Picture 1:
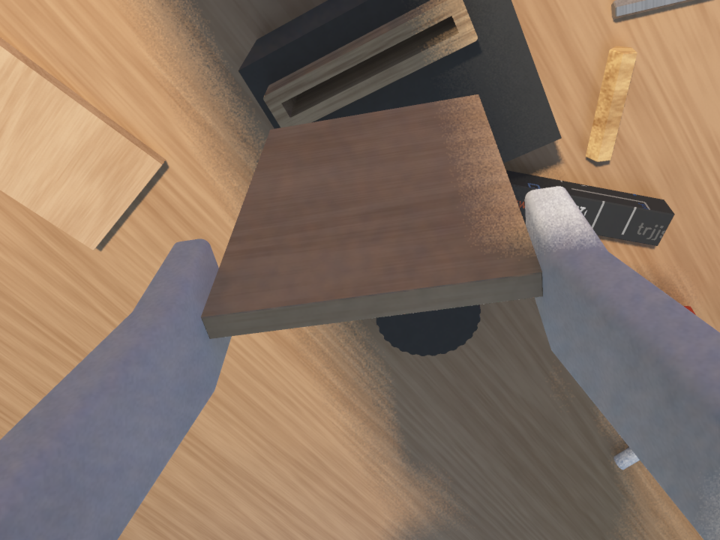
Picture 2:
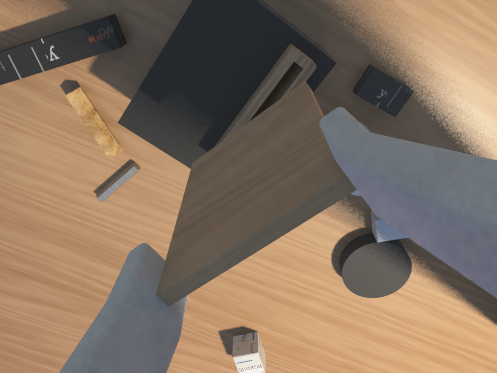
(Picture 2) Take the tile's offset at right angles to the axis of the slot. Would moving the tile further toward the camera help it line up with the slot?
No
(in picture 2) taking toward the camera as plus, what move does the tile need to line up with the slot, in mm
-4.6 mm
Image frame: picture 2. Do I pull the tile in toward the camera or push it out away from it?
Push it out away from the camera, 4.6 mm.
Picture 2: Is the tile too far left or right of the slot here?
left
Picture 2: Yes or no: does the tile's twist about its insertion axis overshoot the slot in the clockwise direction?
Yes
